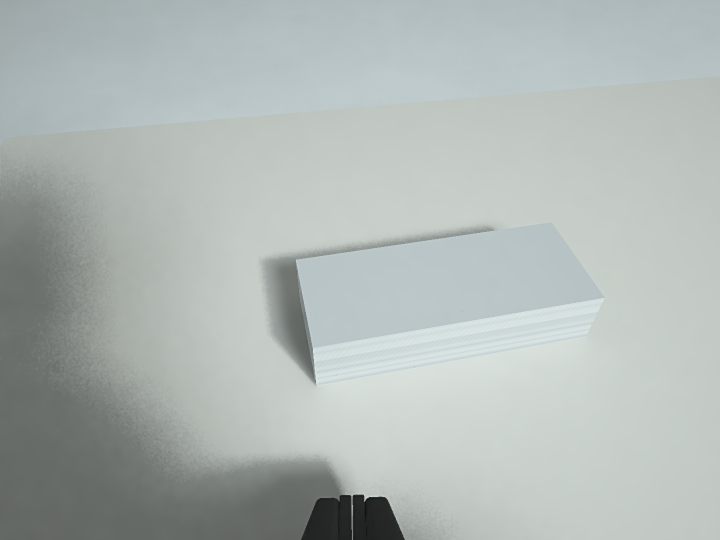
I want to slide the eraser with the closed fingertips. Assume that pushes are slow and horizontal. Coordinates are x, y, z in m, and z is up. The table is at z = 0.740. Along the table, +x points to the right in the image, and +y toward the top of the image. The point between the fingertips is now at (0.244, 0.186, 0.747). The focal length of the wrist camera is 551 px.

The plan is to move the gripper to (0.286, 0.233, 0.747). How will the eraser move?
It slides, and turns counterclockwise by about 15° (seen from above).
